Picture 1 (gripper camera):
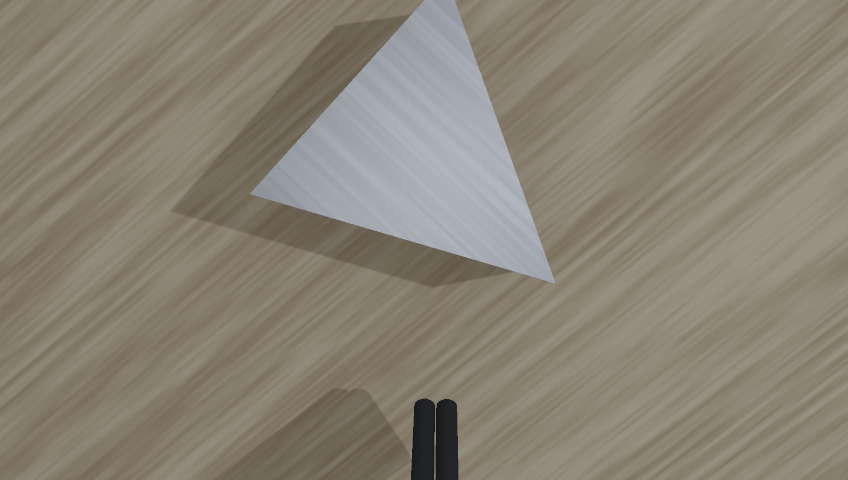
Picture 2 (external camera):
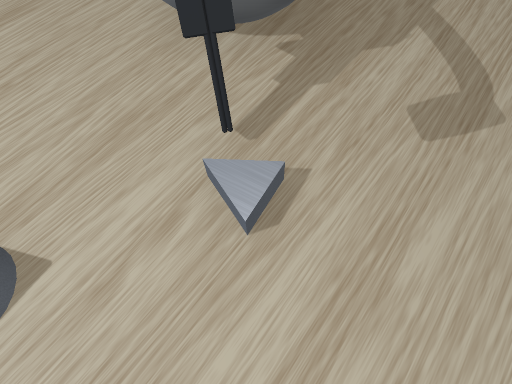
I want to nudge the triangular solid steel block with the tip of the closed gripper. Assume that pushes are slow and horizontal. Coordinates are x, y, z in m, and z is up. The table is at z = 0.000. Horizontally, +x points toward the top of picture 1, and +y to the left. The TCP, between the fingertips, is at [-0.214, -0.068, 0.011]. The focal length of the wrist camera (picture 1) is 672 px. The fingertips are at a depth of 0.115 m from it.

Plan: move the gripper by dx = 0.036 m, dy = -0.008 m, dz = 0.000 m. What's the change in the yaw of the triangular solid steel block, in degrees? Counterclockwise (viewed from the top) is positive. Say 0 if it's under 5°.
24

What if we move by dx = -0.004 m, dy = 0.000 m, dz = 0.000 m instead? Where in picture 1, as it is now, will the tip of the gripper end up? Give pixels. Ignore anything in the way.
[435, 454]

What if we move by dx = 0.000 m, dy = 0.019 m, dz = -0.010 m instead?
[331, 412]
